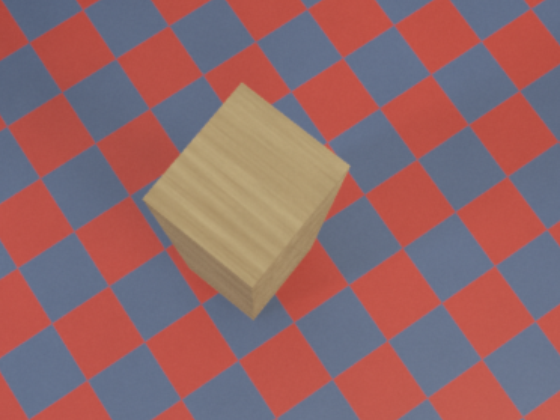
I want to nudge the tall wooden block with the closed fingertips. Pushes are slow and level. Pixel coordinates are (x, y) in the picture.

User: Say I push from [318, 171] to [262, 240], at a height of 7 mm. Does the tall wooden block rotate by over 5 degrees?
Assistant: No
